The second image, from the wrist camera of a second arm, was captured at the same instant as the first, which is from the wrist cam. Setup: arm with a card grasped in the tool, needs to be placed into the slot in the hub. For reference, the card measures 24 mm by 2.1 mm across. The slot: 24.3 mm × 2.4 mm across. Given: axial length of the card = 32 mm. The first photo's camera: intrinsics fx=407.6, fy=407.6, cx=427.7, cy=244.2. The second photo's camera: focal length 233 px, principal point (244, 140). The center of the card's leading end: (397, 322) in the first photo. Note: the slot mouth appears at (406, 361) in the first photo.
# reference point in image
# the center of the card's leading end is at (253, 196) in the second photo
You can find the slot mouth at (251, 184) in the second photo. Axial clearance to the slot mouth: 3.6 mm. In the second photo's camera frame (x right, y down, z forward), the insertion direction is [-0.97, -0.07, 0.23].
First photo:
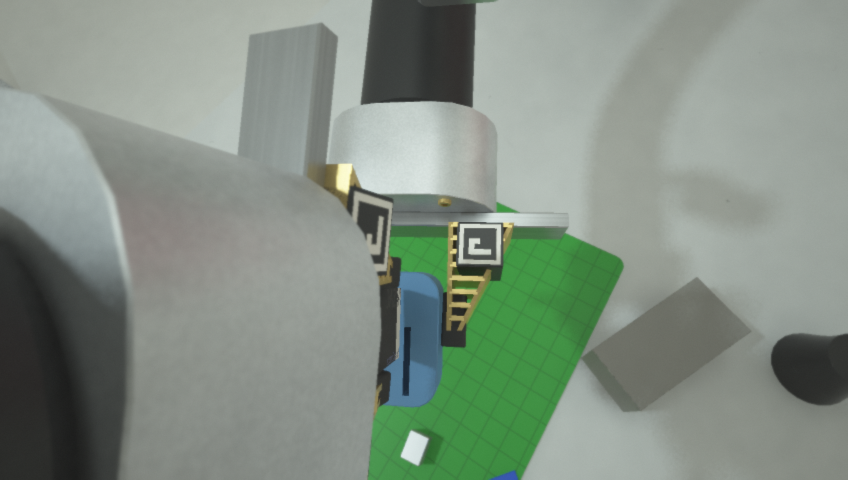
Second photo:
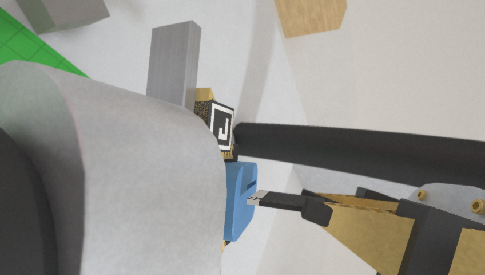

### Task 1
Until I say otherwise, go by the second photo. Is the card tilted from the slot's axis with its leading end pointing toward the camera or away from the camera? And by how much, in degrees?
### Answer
away, 3 degrees
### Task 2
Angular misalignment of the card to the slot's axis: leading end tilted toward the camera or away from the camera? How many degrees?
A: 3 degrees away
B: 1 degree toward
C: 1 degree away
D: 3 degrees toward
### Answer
A
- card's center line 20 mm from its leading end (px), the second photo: (297, 202)
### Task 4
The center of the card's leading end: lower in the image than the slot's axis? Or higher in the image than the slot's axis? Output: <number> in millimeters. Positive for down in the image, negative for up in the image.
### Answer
5.5
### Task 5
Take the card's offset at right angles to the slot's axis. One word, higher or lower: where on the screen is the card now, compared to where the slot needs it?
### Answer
lower
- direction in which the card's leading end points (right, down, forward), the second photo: [-0.96, -0.06, 0.28]
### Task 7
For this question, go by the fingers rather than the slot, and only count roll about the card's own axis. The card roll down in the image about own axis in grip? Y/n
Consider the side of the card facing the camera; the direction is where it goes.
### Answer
yes
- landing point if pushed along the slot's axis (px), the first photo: (399, 320)
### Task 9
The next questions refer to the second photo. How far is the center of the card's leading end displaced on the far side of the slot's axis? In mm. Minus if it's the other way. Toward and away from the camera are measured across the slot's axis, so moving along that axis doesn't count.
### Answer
-13.4
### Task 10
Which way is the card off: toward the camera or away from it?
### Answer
Toward the camera, 13.4 mm.
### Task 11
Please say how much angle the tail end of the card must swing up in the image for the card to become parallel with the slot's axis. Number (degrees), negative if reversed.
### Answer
0
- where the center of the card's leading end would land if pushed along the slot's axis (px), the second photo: (245, 195)
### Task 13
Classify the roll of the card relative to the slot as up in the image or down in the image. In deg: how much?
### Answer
down, 1 degree
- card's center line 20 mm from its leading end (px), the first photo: (383, 327)
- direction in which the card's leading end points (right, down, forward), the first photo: [0.14, 0.10, 0.98]
